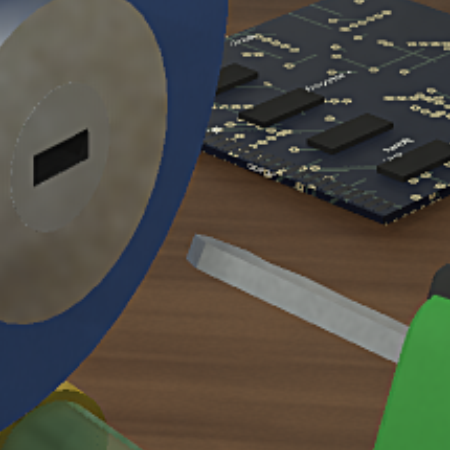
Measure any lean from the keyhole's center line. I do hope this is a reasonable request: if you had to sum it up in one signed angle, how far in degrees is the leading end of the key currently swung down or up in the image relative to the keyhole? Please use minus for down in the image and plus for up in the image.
+5°
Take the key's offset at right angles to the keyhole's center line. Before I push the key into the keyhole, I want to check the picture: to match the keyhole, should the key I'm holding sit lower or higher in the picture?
higher
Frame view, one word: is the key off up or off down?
down
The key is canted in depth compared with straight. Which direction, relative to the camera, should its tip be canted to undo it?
Toward the camera
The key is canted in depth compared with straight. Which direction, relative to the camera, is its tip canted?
Away from the camera
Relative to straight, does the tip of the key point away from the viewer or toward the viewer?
away
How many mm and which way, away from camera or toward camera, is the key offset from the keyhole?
12 mm away from the camera.
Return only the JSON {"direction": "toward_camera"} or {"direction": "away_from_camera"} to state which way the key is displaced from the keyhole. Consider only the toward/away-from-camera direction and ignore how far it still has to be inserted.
{"direction": "away_from_camera"}
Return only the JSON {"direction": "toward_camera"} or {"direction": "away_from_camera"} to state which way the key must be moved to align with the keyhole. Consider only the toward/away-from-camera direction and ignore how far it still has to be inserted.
{"direction": "toward_camera"}
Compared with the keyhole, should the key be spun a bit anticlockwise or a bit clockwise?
anticlockwise
